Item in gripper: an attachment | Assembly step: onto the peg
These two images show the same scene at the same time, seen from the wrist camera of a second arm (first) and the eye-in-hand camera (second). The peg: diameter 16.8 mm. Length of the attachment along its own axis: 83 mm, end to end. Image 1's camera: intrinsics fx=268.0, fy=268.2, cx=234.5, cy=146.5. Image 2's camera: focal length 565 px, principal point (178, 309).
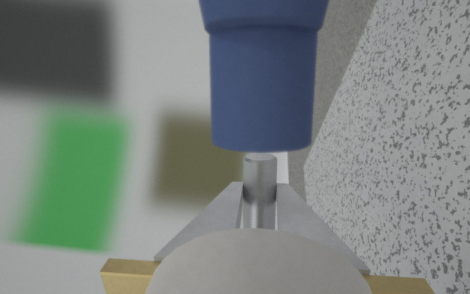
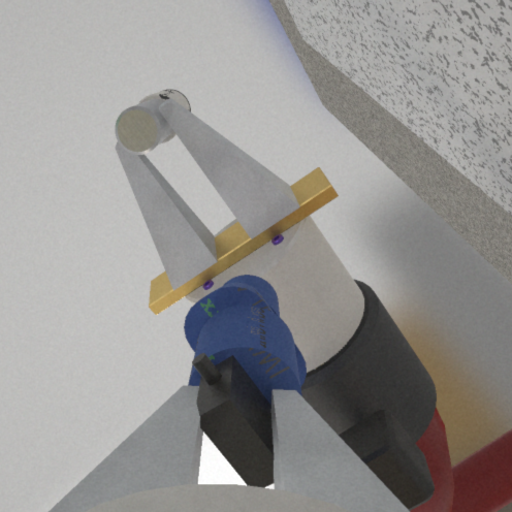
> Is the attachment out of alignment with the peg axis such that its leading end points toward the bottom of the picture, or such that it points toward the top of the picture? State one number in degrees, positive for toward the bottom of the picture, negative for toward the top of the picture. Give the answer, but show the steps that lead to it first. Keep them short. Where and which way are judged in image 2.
Leading end at (247, 303)
50 mm back along its center line: (244, 372)
If it were straight, that would be at (246, 375)
The difference has a component of 2.2 px toward the top of the picture
At about 3.24 px/mm, that's 2.2 / 3.24 = 0.7 mm
Its back end leans asin(0.7 / 50) = 1° that way, so its leading end points toward the bottom of the picture
Final answer: 1

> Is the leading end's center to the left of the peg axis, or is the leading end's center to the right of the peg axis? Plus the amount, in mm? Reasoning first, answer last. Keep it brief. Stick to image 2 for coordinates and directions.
Leading end at (247, 303), peg at (137, 131)
Gap along the axis ≈ 22.2 mm
Pushed straight on, it lands at (247, 281)
Its miss has a component of 111.3 px to the right
Scale that way ≈ 2.69 px/mm
Offset = 111.3 / 2.69 = 41.4 mm
Final answer: 41.4 mm right

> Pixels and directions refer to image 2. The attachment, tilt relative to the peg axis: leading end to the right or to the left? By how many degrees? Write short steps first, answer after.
Leading end at (247, 303)
50 mm back along its center line: (244, 372)
If it were straight, that would be at (246, 375)
The difference has a component of 2.2 px to the left
At about 3.73 px/mm, that's 2.2 / 3.73 = 0.6 mm
Its back end leans asin(0.6 / 50) = 1° that way, so its leading end points to the right
Final answer: 1° right

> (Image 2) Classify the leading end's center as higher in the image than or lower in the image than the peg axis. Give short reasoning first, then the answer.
Leading end at (247, 303), peg at (137, 131)
Gap along the axis ≈ 22.2 mm
Pushed straight on, it lands at (247, 281)
Its miss has a component of 147.1 px toward the bottom of the picture
Scale that way ≈ 2.66 px/mm
Offset = 147.1 / 2.66 = 55.3 mm
Final answer: lower
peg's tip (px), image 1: (260, 156)
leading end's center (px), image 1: (260, 141)
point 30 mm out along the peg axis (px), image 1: (261, 94)
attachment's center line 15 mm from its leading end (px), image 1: (261, 71)
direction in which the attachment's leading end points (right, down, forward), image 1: [0.00, 0.98, 0.21]
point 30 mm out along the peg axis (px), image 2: (119, 141)
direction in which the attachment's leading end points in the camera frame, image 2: [0.12, -0.38, 0.92]
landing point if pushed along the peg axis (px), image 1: (258, 231)
